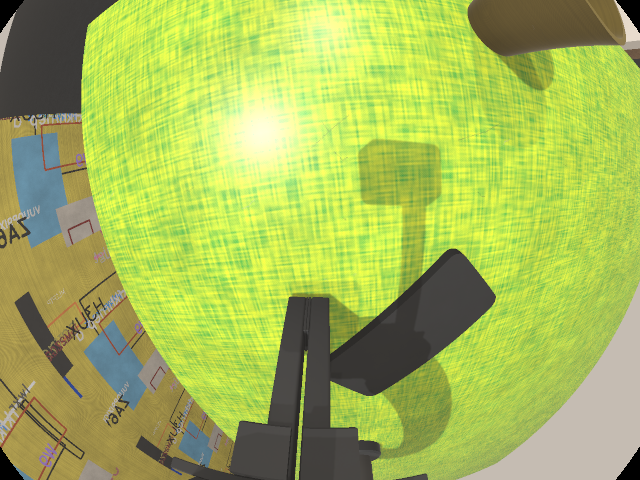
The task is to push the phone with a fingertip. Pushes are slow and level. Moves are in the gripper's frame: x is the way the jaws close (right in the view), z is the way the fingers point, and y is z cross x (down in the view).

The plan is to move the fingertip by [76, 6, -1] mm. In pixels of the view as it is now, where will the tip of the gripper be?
[412, 312]

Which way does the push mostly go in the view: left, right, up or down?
right

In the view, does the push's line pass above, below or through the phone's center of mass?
Above it

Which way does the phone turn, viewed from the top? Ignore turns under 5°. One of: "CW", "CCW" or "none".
CW
